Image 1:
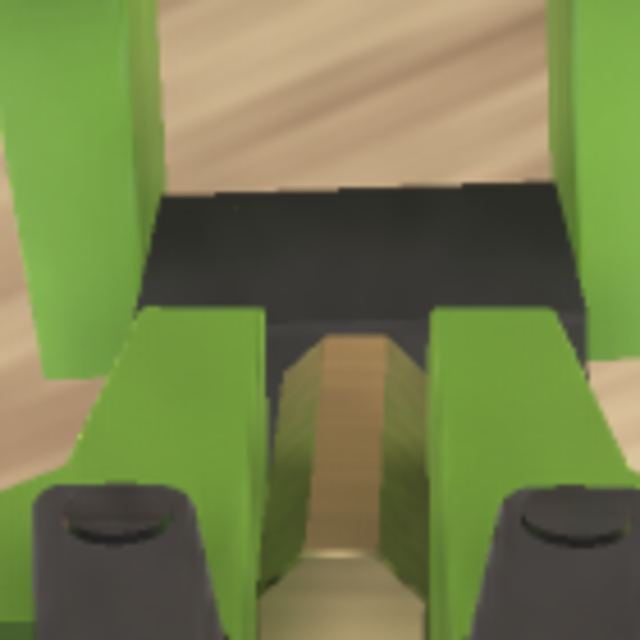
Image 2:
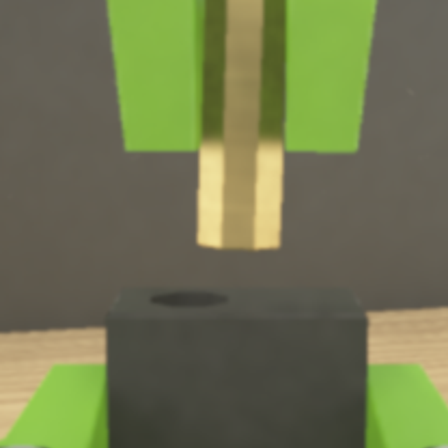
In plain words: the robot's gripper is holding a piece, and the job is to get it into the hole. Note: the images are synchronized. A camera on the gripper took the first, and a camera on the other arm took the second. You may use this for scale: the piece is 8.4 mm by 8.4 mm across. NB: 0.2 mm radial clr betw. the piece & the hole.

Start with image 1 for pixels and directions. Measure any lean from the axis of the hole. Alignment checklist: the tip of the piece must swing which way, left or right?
left
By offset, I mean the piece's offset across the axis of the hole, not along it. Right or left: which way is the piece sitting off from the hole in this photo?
left
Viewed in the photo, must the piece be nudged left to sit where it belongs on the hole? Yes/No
No
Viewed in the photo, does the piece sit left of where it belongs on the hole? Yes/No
Yes
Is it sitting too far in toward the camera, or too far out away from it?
Too far in toward the camera
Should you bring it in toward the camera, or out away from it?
Out away from it
